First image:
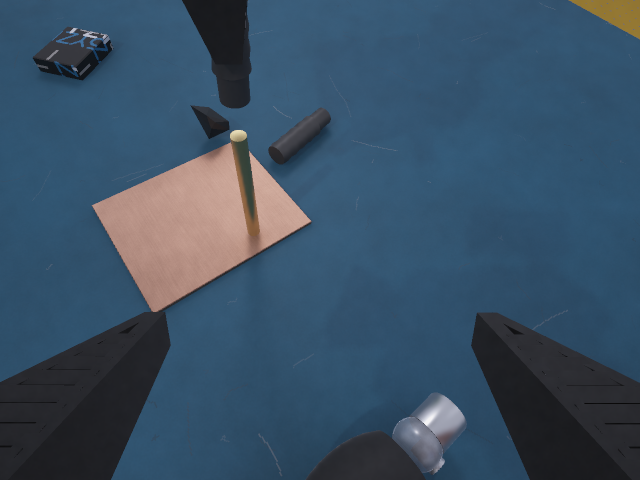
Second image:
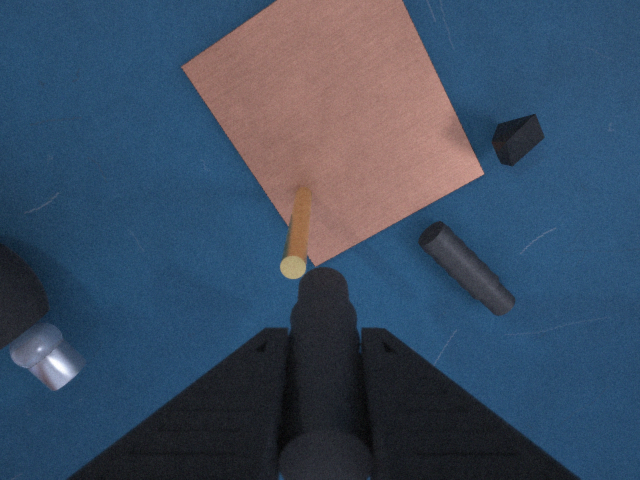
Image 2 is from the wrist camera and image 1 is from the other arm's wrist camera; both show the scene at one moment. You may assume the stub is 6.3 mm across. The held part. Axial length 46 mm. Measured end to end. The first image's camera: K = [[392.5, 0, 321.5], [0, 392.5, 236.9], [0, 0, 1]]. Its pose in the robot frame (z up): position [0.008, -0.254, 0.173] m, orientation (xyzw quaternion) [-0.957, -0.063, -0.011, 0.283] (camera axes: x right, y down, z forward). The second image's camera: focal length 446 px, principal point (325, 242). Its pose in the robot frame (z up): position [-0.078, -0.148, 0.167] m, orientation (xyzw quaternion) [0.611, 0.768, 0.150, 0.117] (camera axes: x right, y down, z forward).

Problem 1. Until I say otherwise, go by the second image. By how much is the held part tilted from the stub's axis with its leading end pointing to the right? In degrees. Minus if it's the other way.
-1
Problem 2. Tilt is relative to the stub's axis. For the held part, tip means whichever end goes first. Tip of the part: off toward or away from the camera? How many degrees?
Toward, 2°
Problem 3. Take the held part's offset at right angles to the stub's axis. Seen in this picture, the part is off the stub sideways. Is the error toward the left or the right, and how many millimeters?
Toward the right, 7.4 mm
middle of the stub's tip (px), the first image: (238, 135)
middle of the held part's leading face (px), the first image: (235, 99)
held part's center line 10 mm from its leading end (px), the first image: (232, 74)
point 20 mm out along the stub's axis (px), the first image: (231, 90)
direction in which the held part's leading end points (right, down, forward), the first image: [-0.09, 0.55, 0.83]
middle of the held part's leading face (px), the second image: (323, 288)
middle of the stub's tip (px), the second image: (293, 267)
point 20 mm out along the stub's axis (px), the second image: (286, 309)
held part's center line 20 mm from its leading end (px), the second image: (324, 343)
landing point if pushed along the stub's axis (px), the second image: (323, 267)
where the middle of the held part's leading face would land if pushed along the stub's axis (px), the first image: (238, 122)
